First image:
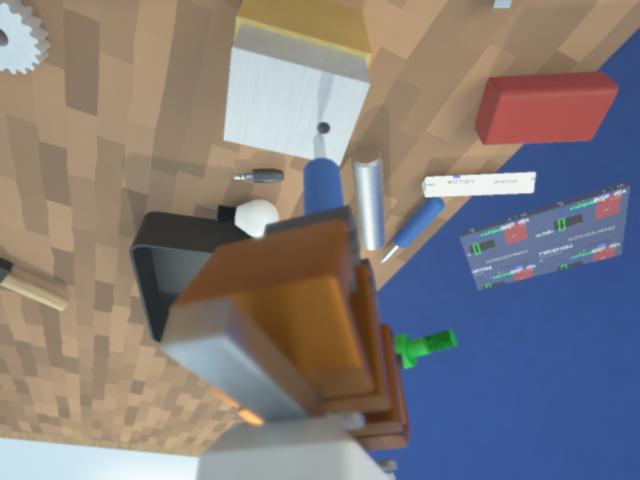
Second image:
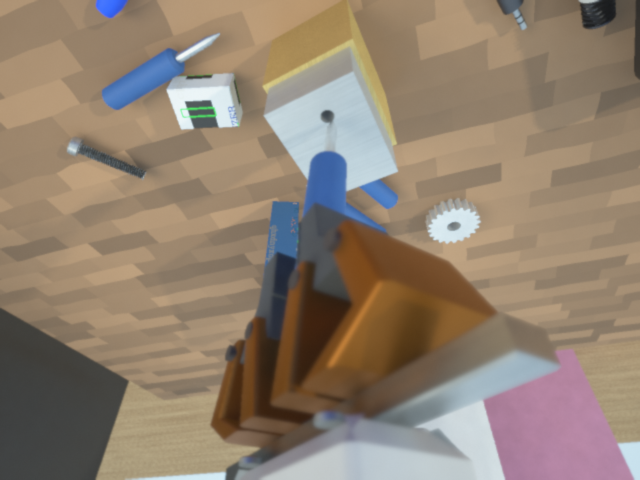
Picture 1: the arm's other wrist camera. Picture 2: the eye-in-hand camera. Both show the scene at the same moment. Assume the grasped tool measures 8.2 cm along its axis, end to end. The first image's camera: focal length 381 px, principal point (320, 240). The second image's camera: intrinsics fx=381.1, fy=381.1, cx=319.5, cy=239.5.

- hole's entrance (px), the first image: (323, 128)
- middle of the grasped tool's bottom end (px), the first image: (318, 131)
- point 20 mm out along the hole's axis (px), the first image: (323, 156)
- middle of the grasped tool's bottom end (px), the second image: (332, 120)
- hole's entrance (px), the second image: (327, 116)
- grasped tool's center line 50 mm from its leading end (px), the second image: (325, 203)
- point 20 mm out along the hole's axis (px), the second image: (328, 144)
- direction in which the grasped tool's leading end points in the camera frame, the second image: [0.07, -0.75, 0.66]
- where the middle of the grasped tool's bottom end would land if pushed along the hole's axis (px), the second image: (332, 118)
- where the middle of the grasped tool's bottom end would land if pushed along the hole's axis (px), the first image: (318, 129)

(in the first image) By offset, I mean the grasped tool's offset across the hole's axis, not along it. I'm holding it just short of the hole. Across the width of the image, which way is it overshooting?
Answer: To the left.

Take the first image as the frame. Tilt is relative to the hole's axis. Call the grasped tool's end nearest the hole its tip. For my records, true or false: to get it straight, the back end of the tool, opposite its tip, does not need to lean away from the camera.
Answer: False

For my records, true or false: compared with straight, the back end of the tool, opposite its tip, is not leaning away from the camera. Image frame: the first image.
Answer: True

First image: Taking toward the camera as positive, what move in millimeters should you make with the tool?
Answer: 0.8 mm

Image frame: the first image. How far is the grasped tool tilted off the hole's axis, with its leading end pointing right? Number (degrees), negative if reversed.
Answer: -2
